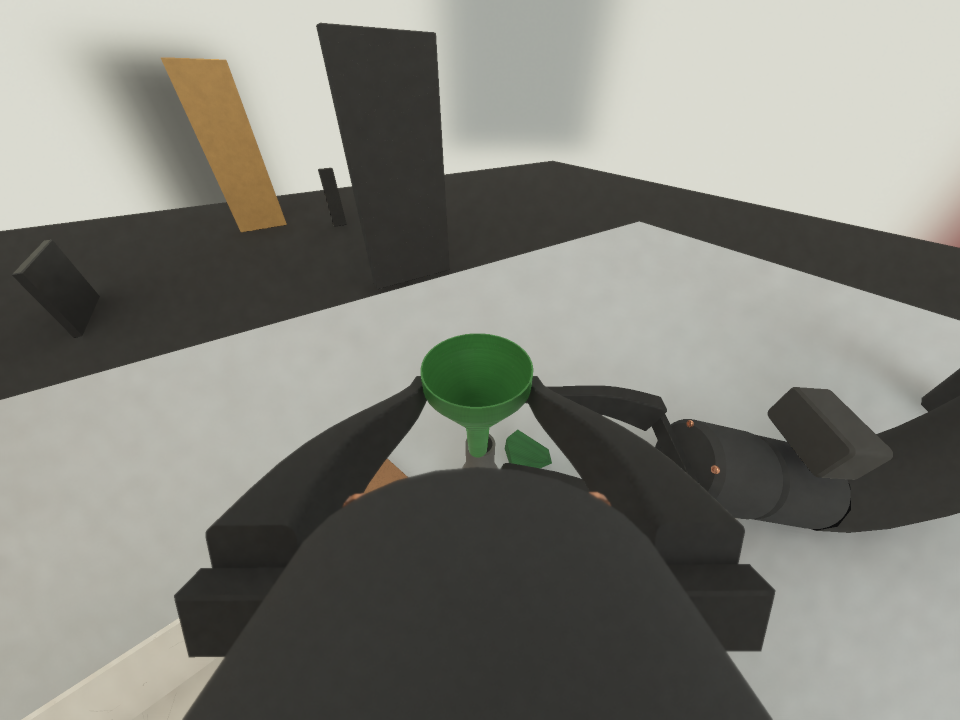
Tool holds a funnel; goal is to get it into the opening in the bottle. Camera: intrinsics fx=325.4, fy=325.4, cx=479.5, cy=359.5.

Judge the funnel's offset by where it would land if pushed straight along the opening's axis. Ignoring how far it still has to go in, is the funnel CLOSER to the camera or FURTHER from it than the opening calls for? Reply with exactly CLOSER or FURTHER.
CLOSER

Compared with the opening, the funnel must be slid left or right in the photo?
Right

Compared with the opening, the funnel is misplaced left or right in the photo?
Left
